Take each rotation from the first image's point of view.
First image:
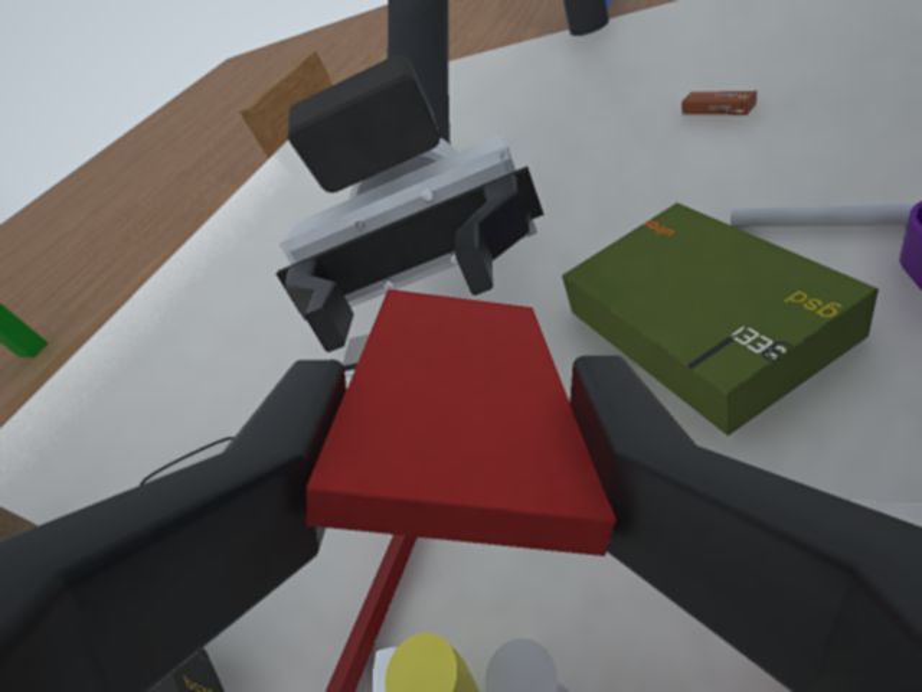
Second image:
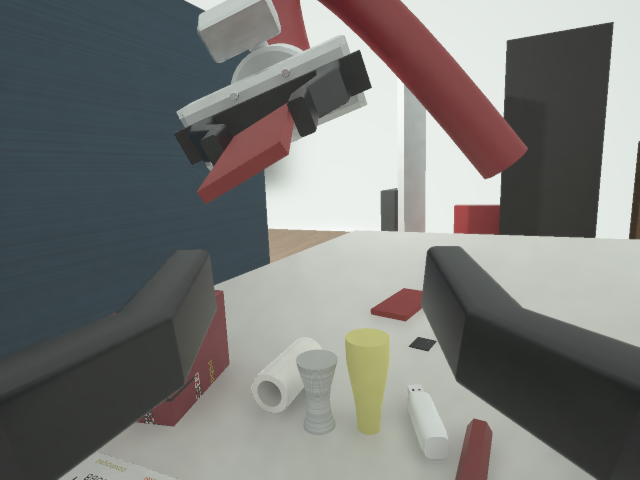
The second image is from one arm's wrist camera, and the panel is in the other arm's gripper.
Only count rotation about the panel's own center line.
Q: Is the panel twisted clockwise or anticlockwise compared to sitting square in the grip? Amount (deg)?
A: 8 degrees clockwise

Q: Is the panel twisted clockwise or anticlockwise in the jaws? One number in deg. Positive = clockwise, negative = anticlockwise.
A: 8
